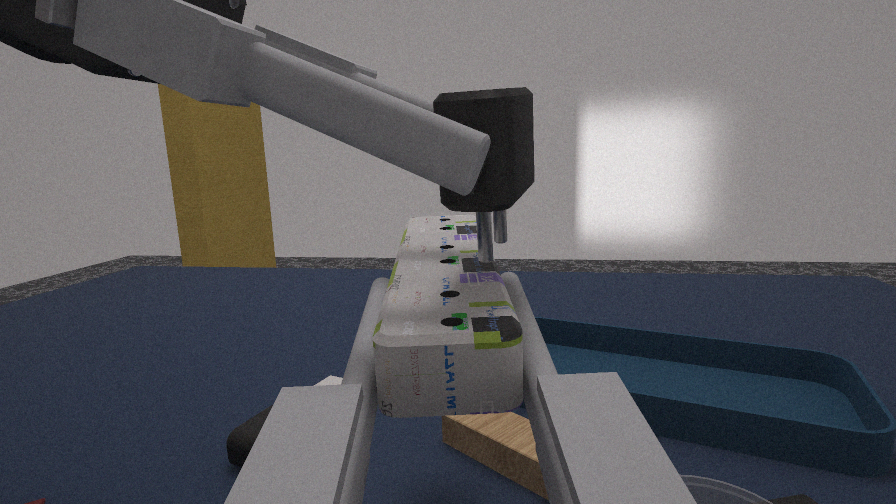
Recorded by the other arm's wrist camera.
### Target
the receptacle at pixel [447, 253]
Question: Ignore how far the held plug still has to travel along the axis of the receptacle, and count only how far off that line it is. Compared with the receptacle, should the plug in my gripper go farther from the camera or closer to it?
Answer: It should go farther from the camera.

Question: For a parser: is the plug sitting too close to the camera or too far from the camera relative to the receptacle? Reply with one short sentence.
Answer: It is too close to the camera.

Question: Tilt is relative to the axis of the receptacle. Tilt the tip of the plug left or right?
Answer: Left

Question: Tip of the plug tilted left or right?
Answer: Right

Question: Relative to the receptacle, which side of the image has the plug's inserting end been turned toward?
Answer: Right

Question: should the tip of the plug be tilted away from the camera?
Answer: no

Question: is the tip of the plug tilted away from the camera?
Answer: yes

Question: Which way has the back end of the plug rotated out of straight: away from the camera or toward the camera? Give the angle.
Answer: Toward the camera, 2°

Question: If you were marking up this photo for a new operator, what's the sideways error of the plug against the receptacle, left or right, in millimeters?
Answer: Right, 15.3 mm

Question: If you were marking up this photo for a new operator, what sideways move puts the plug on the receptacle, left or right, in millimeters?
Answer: Left, 15.3 mm

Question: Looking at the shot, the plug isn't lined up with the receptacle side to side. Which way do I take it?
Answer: Left
